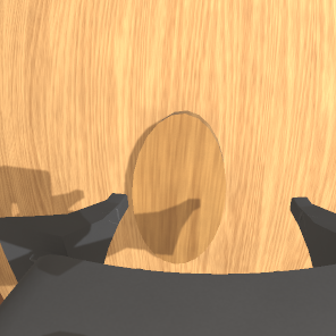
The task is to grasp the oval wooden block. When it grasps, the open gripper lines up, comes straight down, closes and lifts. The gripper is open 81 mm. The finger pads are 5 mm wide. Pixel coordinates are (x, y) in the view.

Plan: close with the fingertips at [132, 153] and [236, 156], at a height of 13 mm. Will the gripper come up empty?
No.
